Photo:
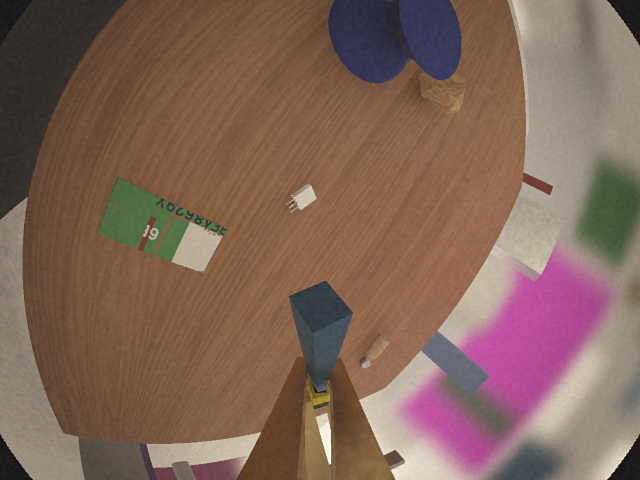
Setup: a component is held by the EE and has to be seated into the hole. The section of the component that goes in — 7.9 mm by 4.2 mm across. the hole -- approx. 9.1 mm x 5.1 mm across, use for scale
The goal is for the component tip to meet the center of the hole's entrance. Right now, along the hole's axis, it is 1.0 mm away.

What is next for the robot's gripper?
Turn the component 13.0 deg clockwise, as seen from its rear end. Then push it straight in.

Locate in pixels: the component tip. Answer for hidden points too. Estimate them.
(318, 385)

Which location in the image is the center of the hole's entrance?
(318, 385)

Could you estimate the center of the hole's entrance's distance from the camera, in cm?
11.3 cm

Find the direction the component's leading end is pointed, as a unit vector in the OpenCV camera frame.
[-0.01, 0.80, 0.60]

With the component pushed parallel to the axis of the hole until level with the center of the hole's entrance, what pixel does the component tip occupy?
(318, 385)
